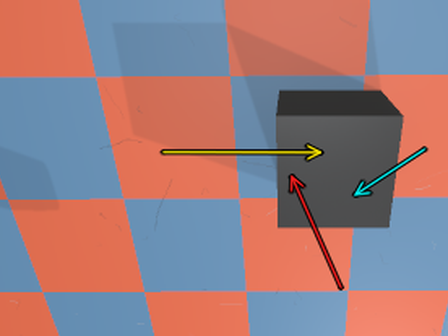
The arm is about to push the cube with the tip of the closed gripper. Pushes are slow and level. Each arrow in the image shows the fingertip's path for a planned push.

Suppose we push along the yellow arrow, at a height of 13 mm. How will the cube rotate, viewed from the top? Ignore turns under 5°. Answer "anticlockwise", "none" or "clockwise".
none
